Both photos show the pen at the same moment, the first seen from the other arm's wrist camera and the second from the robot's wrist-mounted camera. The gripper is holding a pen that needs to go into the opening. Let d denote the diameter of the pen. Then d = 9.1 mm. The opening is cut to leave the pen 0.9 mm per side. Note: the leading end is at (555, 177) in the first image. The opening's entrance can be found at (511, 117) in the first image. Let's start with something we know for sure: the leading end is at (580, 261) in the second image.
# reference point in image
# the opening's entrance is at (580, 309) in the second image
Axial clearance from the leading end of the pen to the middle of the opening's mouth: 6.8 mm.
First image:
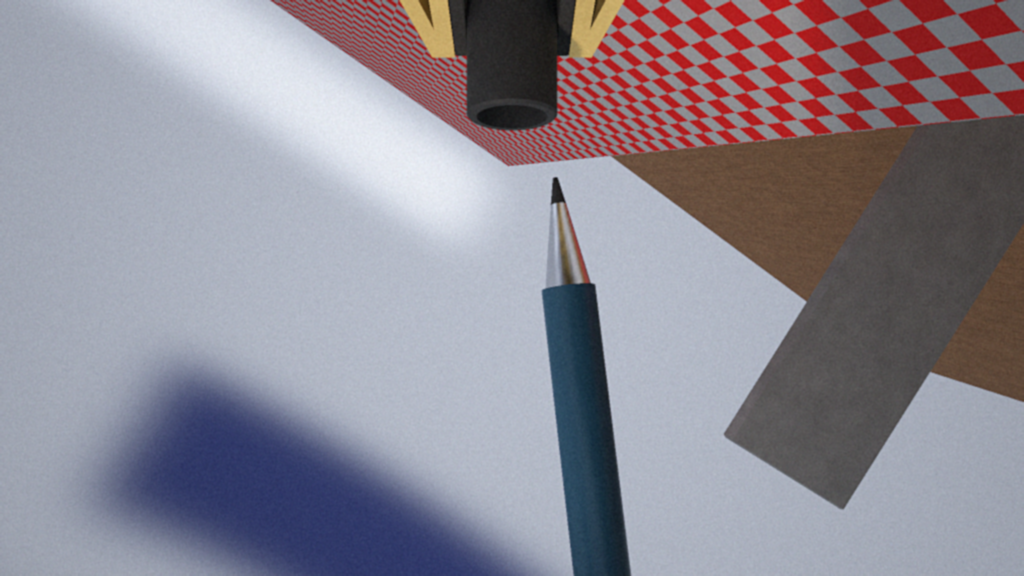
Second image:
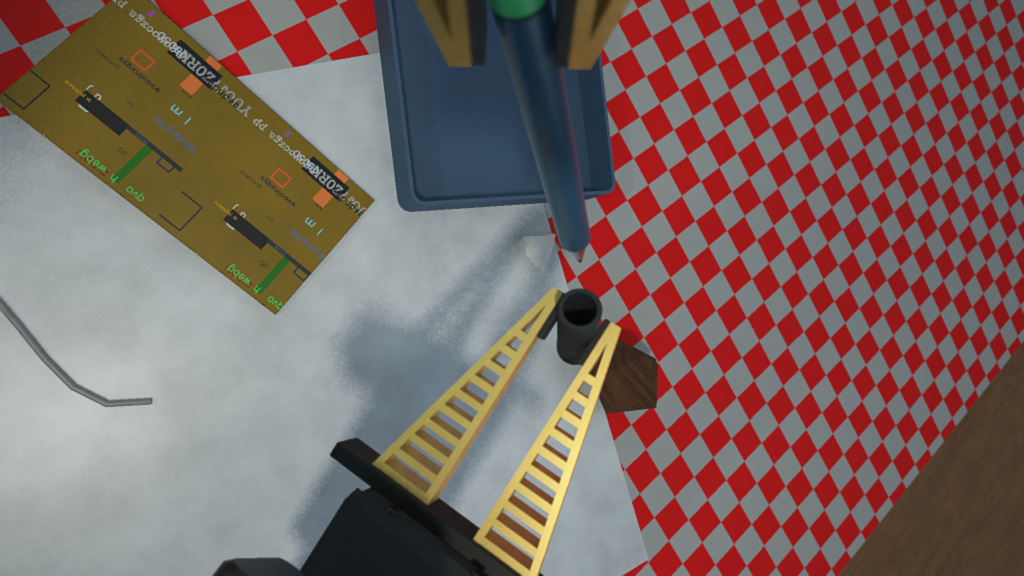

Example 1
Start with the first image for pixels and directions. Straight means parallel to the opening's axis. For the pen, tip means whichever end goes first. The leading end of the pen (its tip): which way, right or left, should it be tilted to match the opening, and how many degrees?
Right, 6°

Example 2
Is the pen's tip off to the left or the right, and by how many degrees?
The left, 6°

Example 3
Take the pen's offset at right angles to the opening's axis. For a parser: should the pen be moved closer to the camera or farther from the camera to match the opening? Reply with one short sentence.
It should be moved closer to the camera.

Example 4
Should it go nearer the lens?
Yes

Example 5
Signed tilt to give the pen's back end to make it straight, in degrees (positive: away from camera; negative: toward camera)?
+3°

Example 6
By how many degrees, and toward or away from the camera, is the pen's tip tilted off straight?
3 degrees, away from the camera.
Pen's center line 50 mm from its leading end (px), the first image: (590, 478)
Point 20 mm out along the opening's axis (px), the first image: (511, 246)
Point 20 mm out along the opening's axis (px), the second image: (582, 289)
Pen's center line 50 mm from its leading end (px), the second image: (562, 186)
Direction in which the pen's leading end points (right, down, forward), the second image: [0.18, 0.32, 0.93]
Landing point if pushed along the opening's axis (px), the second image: (579, 268)
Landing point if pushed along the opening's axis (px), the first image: (555, 138)

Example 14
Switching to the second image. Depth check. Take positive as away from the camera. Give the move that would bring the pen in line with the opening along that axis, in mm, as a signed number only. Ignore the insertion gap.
-13.3

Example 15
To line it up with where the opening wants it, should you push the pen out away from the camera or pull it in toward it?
Pull in

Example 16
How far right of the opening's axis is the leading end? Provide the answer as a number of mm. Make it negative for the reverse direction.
-1.8

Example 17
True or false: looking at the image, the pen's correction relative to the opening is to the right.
True
